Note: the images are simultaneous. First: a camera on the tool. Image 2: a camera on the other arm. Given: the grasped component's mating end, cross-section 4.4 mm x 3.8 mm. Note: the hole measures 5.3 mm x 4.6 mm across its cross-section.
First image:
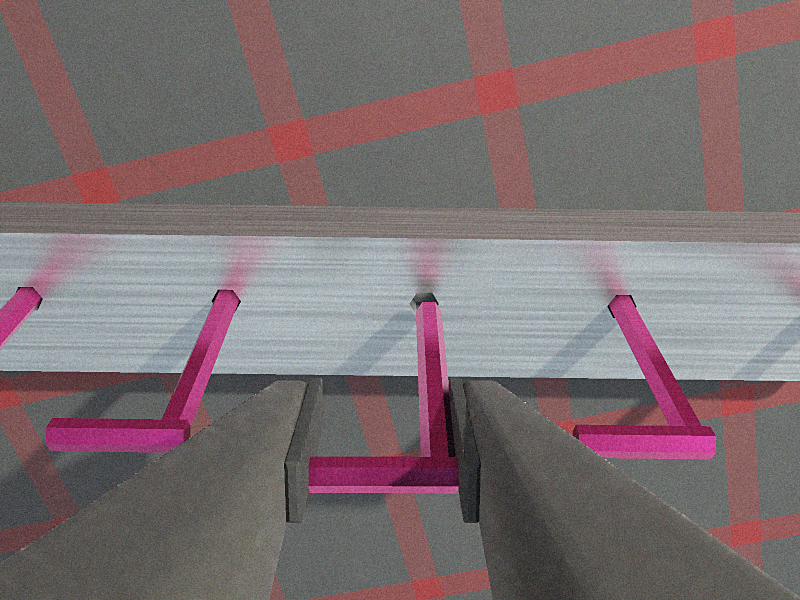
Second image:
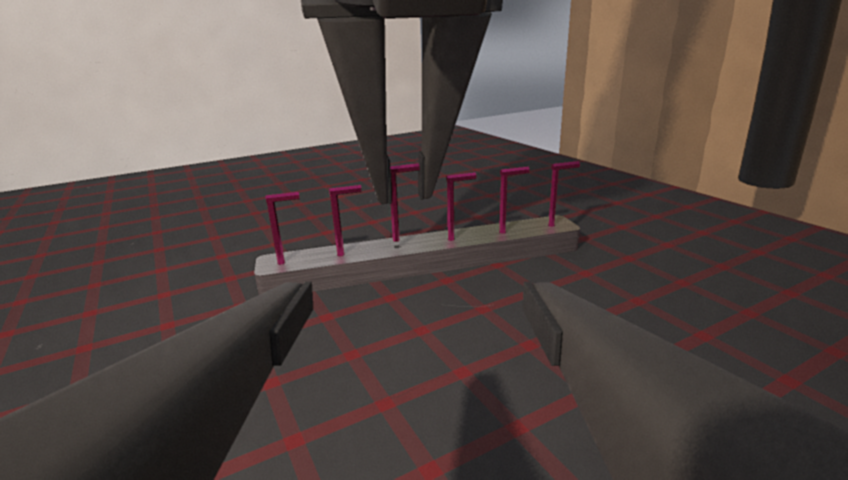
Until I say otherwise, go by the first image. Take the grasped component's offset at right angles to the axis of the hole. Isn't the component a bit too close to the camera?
Yes
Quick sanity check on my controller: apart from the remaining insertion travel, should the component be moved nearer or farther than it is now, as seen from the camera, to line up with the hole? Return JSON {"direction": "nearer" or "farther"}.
{"direction": "farther"}
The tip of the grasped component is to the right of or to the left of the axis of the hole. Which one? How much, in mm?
Right, 1 mm
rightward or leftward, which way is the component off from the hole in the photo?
rightward
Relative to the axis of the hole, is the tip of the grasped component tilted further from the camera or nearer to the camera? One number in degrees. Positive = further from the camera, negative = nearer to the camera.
1
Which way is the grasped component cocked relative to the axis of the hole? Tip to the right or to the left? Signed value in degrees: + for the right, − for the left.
0
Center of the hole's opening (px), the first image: [424, 303]
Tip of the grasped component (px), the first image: [428, 311]
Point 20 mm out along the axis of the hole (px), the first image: [427, 361]
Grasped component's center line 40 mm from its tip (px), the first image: [437, 447]
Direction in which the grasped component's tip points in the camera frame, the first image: [0.01, -0.44, 0.90]
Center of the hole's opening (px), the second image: [397, 246]
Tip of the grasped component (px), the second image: [396, 240]
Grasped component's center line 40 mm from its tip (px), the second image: [392, 179]
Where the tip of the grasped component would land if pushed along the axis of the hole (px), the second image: [396, 247]
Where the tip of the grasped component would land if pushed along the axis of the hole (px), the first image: [427, 299]
